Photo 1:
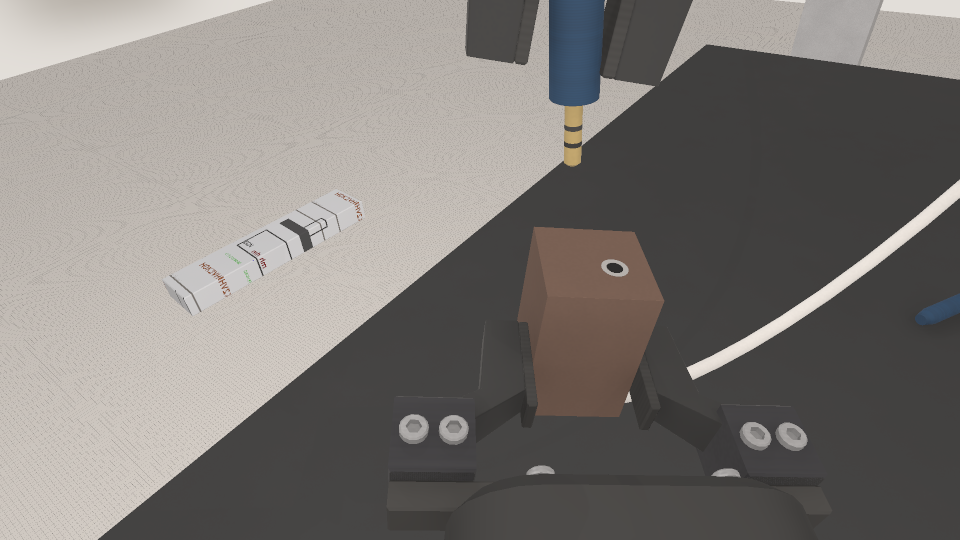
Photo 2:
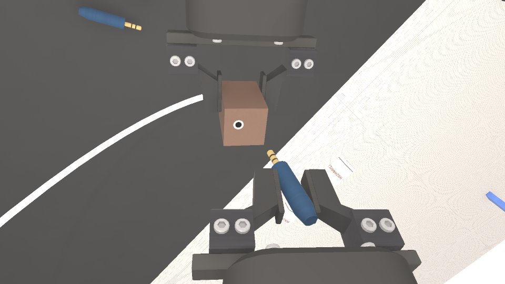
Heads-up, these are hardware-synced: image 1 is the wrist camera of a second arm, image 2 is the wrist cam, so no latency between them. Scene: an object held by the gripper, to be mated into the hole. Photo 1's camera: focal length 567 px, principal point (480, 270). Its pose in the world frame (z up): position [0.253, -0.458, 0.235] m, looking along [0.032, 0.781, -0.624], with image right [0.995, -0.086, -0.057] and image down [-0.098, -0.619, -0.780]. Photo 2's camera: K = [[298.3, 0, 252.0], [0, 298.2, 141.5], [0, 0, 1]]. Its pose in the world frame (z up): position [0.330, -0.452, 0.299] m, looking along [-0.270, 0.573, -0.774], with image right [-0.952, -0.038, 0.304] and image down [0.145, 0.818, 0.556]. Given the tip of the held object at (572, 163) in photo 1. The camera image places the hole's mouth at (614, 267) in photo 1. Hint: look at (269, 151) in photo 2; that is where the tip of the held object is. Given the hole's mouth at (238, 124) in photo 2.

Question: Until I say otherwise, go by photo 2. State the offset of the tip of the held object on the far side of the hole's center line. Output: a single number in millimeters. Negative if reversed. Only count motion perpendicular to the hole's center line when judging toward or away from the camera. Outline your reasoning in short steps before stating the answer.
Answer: Photo 2: tip at (269, 151), hole at (238, 124)
Photo 1: tip at (572, 163), hole at (614, 267)
Let g be the gap along the axis, d the offset away from photo 2's camera, and s the offset to the right in photo 2
s ≈ 12.5 mm
In photo 2 it looks 18.3 mm out along the axis: 0.53 g + 0.85 d - 0.06 s = 18.3
In photo 1 it looks 18.2 mm out along the axis: 0.81 g + 0.44 d - 0.39 s = 18.2
Solving: g = 24.7 mm, d = 7.0 mm
Final answer: 7.0
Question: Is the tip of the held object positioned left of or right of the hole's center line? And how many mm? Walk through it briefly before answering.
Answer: Tip at (269, 151), hole at (238, 124)
Gap along the axis ≈ 24.4 mm
Pushed straight in, it lands at (261, 128)
Its miss has a component of 20.7 px right
Scale that way ≈ 1.65 px/mm
Offset = 20.7 / 1.65 = 12.5 mm
Final answer: 12.5 mm right
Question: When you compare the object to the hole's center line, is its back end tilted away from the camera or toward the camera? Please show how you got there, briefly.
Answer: Tip at (269, 151)
30 mm back along its center line: (292, 190)
If it were straight, that would be at (283, 189)
The difference has a component of 3.9 px away from the camera
At about 1.5 px/mm, that's 3.9 / 1.5 = 2.6 mm
Its back end leans asin(2.6 / 30) = 5° that way, so its tip points toward the camera
Final answer: away
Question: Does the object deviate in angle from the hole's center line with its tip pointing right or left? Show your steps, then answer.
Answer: Tip at (269, 151)
30 mm back along its center line: (292, 190)
If it were straight, that would be at (283, 189)
The difference has a component of 8.9 px right
At about 2.14 px/mm, that's 8.9 / 2.14 = 4.2 mm
Its back end leans asin(4.2 / 30) = 8° that way, so its tip points left
Final answer: left
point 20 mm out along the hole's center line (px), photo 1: (637, 193)
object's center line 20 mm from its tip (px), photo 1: (574, 65)
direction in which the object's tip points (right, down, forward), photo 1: [0.07, 0.80, 0.60]
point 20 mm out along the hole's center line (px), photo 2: (243, 143)
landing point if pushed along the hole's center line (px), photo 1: (552, 257)
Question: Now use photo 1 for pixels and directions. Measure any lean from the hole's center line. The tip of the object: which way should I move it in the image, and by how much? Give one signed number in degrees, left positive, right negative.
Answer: 9°
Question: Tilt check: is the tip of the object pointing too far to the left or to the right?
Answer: right
